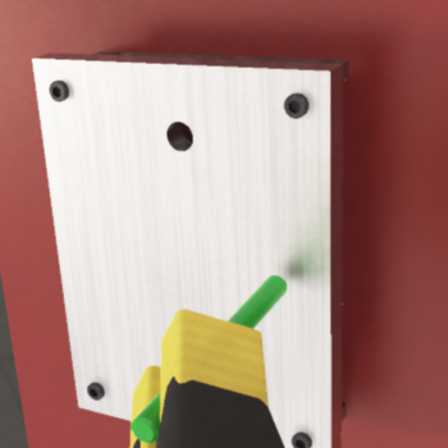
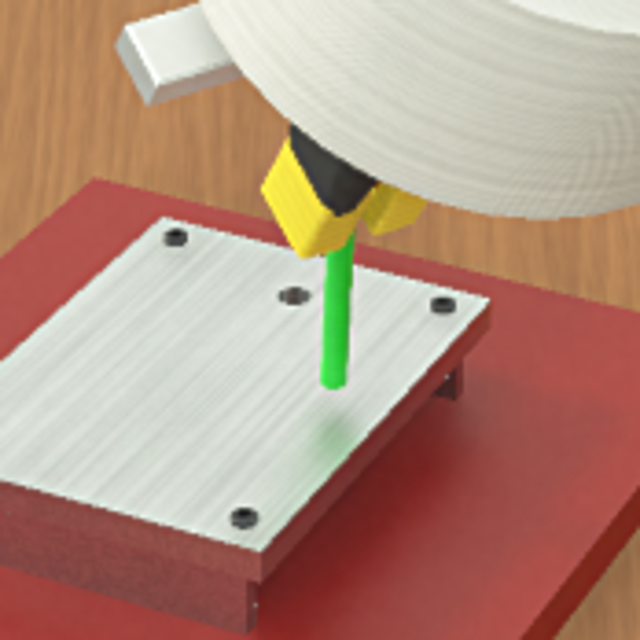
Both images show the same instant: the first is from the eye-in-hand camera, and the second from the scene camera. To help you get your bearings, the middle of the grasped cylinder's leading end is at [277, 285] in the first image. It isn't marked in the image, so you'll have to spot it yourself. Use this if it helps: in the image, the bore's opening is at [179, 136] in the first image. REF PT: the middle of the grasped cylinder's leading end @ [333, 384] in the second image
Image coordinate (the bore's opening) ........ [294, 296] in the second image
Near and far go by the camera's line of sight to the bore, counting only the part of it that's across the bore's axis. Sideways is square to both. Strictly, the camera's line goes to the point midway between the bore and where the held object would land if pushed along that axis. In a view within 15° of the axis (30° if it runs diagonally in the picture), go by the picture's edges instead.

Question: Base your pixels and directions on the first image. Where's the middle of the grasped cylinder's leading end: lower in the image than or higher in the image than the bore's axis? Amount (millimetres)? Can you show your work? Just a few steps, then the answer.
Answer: Tip at [277, 285], bore at [179, 136]
Gap along the axis ≈ 2.9 mm
Pushed straight in, it lands at [284, 278]
Its miss has a component of 176.2 px down in the image
Scale that way ≈ 5.79 px/mm
Offset = 176.2 / 5.79 = 30.4 mm
=> Lower, 30.4 mm

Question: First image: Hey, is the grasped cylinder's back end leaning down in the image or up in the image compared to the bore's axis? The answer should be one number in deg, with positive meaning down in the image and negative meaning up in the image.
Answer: 3

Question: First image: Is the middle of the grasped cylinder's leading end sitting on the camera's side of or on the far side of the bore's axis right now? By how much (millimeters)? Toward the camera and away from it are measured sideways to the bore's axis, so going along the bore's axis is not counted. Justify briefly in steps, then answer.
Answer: The first image: tip at [277, 285], bore at [179, 136]
The second image: tip at [333, 384], bore at [294, 296]
Let g be the gap along the axis, d the offset away from the first image's camera, and s the offset downward in the first image
s ≈ 30.4 mm
In the first image it looks -2.9 mm out along the axis: 0.56 g + 0.82 d - 0.13 s = -2.9
In the second image it looks -13.0 mm out along the axis: 0.86 g - 0.08 d - 0.51 s = -13.0
Solving: g = 2.8 mm, d = -0.7 mm
=> Camera's side, 0.7 mm

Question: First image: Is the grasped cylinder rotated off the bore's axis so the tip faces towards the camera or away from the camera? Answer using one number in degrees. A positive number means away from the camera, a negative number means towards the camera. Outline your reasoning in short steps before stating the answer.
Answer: If it were straight, the grasped cylinder would be seen about 35° from end-on
It's seen about 33° from end-on
Its back end leans 35 - 33 = 2° towards the camera, so its tip points away from the camera
=> 2
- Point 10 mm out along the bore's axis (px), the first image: [149, 153]
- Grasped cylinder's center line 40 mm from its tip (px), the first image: [170, 401]
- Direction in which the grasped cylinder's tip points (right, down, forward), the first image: [0.48, -0.44, 0.76]
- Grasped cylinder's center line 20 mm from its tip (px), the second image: [339, 269]
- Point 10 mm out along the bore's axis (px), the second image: [294, 239]
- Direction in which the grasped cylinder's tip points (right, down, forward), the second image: [-0.09, 0.89, 0.45]
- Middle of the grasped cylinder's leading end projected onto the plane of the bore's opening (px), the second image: [333, 401]
